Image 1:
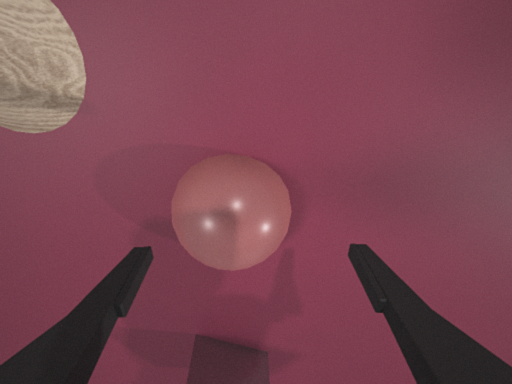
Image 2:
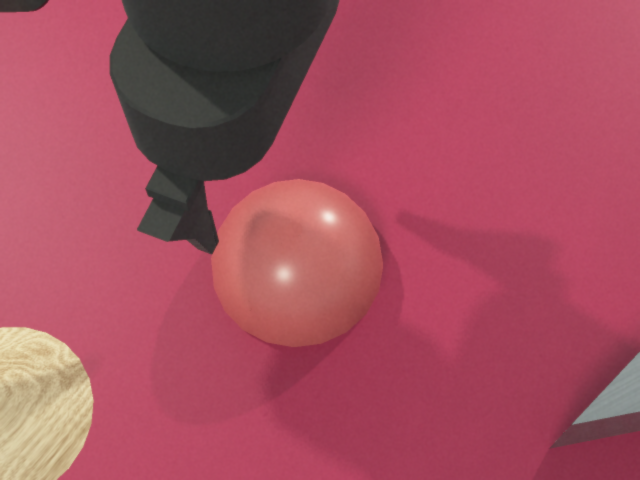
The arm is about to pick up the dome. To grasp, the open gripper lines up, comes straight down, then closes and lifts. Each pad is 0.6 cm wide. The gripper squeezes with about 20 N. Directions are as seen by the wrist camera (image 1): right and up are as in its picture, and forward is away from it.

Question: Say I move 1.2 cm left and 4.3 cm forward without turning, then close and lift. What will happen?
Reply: It slips out of the fingers as they lift.

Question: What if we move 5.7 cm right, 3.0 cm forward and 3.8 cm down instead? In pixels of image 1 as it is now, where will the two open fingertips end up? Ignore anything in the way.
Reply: [296, 317] and [444, 314]

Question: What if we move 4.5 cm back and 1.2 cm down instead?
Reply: [64, 366] and [425, 358]
